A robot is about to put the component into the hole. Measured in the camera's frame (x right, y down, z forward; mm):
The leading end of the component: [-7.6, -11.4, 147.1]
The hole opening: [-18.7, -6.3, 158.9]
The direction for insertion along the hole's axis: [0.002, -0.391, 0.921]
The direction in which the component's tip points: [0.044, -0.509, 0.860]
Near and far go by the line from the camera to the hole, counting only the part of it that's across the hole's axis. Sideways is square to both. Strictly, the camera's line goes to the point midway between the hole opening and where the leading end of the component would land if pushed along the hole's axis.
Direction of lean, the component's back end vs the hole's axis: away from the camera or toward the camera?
away
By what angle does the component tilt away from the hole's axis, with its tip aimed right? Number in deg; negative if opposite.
0
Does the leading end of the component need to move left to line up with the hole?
yes
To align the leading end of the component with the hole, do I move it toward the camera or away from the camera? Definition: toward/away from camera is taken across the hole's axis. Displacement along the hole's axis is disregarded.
away
